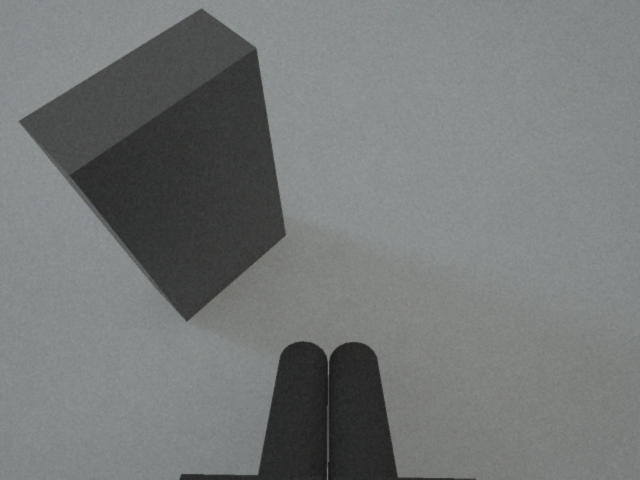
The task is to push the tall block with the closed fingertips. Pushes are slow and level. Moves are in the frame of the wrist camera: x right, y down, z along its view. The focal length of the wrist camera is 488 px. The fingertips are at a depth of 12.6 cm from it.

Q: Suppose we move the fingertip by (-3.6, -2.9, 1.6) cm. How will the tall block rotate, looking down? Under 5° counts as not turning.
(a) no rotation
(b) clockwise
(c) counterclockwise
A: b

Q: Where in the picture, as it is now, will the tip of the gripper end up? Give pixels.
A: (204, 260)

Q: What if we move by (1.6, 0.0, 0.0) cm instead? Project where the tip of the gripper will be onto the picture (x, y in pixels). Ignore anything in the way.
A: (389, 374)
